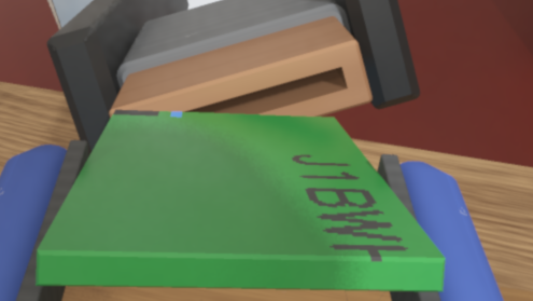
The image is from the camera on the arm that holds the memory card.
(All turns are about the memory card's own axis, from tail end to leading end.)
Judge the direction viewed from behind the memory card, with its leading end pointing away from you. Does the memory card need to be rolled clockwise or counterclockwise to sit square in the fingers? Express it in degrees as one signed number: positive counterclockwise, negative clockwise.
0
